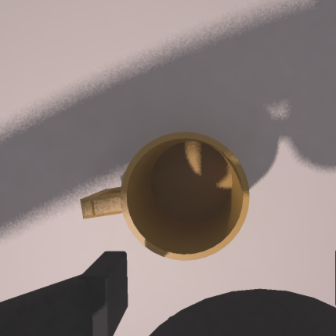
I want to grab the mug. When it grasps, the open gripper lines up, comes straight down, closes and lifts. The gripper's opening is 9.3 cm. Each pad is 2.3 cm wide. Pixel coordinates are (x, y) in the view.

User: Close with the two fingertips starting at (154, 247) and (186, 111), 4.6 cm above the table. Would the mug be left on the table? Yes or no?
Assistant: No
